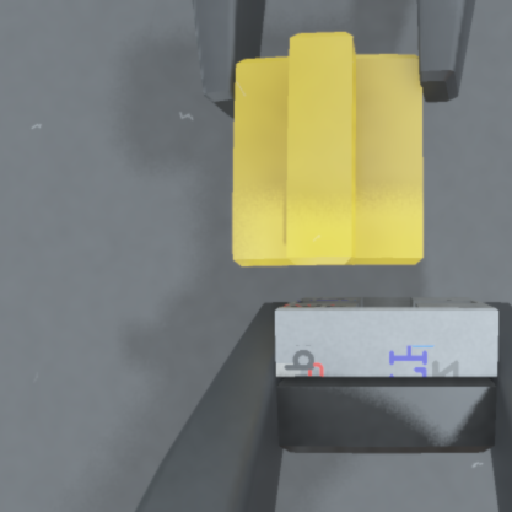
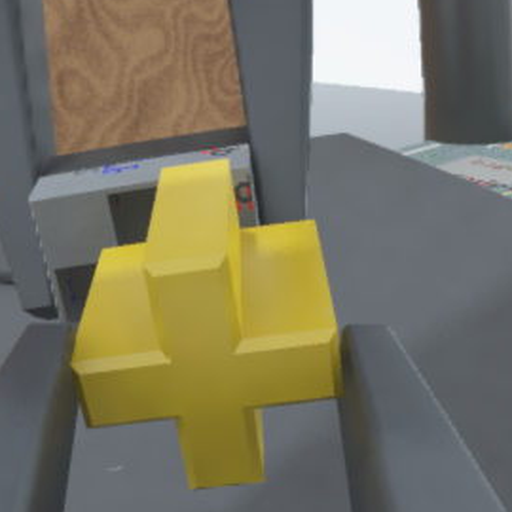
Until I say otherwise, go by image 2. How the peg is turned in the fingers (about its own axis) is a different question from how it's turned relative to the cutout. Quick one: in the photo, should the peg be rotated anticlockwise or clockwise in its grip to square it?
It should be rotated clockwise in its grip.

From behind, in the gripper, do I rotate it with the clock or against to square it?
with

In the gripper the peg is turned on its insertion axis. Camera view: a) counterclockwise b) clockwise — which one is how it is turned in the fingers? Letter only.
a

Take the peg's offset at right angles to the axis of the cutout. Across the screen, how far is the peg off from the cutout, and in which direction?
8 mm to the right

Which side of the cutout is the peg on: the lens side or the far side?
the lens side

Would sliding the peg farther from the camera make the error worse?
No

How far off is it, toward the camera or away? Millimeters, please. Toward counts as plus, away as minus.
+8 mm
